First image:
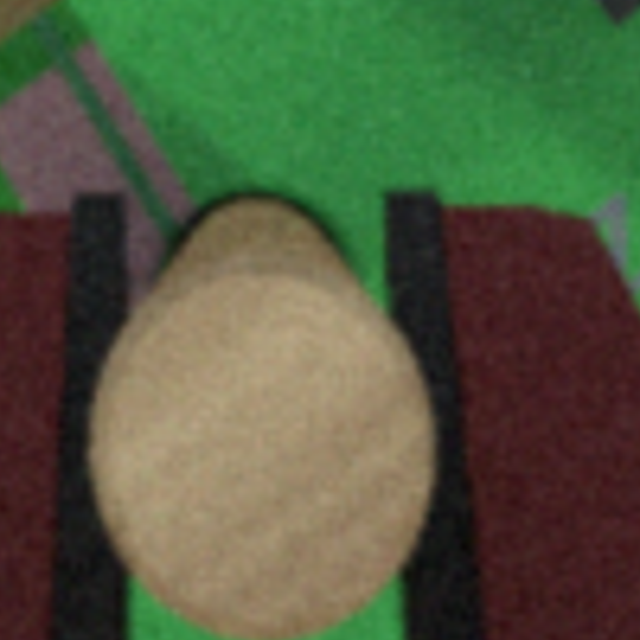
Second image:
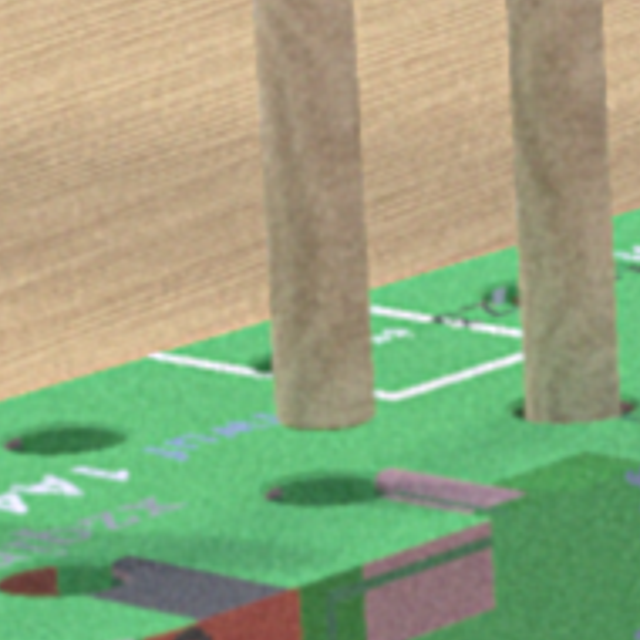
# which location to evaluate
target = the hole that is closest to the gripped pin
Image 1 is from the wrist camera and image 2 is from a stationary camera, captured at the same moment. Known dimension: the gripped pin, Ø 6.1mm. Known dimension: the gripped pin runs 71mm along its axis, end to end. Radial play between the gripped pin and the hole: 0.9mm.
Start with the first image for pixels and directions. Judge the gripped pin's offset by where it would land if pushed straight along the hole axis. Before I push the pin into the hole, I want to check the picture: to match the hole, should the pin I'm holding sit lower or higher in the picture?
lower
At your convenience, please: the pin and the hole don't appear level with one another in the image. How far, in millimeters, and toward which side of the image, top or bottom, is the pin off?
Toward the top, 0.6 mm
